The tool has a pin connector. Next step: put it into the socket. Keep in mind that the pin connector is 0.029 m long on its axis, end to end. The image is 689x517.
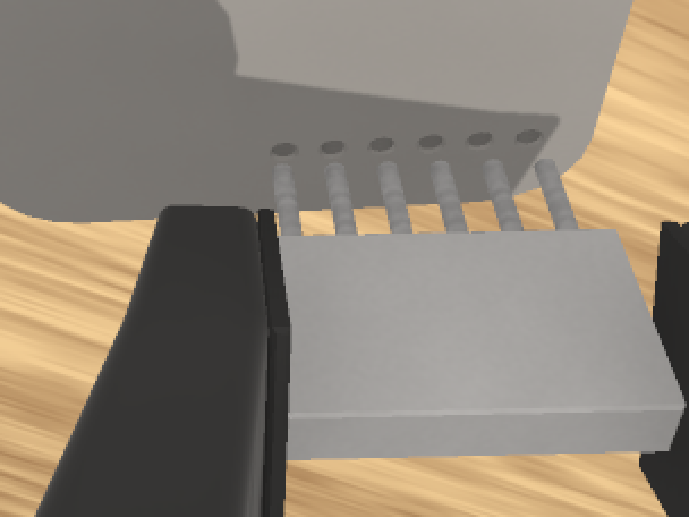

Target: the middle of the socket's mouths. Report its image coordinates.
(406, 145)

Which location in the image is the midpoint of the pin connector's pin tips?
(413, 168)

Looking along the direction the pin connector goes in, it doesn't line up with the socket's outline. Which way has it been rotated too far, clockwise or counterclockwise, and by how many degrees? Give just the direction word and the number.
clockwise 2

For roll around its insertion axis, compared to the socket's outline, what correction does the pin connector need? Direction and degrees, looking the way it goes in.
Counterclockwise 2°

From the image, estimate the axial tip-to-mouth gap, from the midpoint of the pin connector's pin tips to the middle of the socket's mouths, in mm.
7.7

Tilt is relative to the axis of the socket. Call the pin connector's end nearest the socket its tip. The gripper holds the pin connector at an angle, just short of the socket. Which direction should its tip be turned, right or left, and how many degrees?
Right, 2 degrees

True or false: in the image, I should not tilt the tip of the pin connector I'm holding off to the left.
True

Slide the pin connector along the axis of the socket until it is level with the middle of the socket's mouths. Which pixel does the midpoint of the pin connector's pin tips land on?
(399, 106)

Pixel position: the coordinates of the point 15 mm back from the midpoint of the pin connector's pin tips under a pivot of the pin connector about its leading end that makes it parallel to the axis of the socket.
(443, 306)

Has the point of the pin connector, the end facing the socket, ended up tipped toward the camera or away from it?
Away from it

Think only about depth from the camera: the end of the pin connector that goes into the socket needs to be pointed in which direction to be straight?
Toward the camera

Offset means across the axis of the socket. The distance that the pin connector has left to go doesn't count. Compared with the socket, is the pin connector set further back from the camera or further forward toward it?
Further forward
